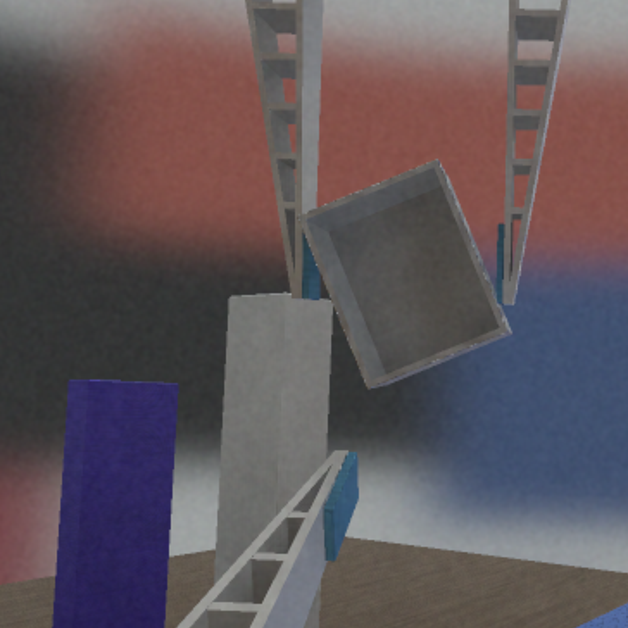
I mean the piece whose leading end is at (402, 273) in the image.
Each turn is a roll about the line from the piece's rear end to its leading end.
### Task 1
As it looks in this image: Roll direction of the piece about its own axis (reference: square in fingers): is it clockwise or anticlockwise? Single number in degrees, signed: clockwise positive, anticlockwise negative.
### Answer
-24
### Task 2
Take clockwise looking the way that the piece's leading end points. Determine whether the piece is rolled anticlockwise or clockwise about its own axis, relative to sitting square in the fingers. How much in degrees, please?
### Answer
clockwise, 24°
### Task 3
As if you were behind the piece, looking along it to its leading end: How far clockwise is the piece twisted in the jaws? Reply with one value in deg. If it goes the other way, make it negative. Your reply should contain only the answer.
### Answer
24
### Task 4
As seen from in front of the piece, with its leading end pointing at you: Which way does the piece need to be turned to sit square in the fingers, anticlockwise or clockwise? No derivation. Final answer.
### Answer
clockwise
